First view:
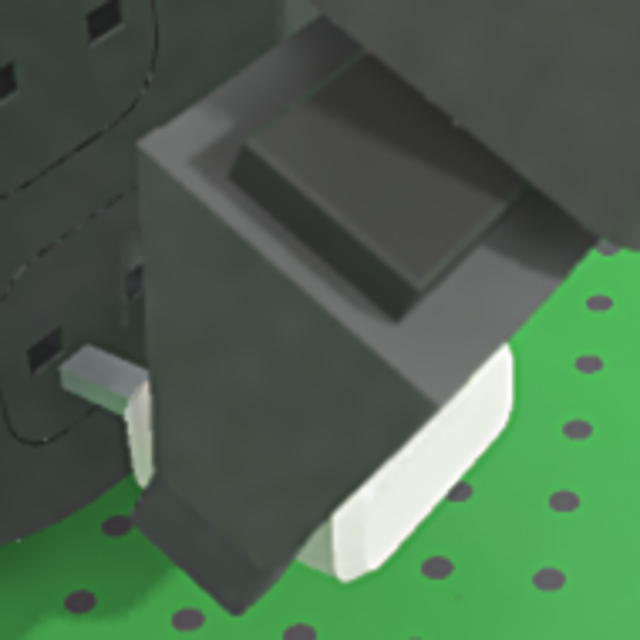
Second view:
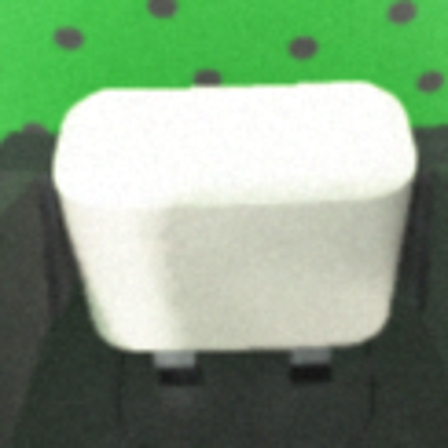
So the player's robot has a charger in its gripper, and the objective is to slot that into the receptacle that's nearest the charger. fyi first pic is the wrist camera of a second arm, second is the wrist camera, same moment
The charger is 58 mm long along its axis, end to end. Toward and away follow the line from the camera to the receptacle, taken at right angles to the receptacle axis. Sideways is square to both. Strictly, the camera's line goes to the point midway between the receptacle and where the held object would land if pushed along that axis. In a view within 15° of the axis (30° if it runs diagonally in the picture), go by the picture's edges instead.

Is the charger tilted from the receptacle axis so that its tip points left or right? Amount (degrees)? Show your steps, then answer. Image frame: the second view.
Tip at (242, 357)
50 mm back along its center line: (235, 168)
If it were straight, that would be at (242, 168)
The difference has a component of 7.5 px left
At about 8.05 px/mm, that's 7.5 / 8.05 = 0.9 mm
Its rear end leans asin(0.9 / 50) = 1° that way, so its tip points right
Answer: Right, 1 degree
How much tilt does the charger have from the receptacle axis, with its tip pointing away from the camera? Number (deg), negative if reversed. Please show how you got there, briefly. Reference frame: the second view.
Tip at (242, 357)
50 mm back along its center line: (235, 168)
If it were straight, that would be at (242, 168)
The difference has a component of 0.2 px closer to the camera
At about 5.79 px/mm, that's 0.2 / 5.79 = 0.0 mm
Its rear end leans asin(0.0 / 50) = 0° that way
Answer: 0
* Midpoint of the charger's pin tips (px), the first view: (120, 326)
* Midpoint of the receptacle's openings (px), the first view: (95, 313)
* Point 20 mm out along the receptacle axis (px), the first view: (195, 358)
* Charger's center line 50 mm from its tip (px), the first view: (396, 440)
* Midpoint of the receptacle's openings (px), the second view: (245, 373)
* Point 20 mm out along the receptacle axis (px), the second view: (246, 315)
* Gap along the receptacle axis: 4.6 mm
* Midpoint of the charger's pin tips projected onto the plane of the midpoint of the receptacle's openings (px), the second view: (242, 369)
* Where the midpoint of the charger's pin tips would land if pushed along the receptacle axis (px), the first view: (98, 316)
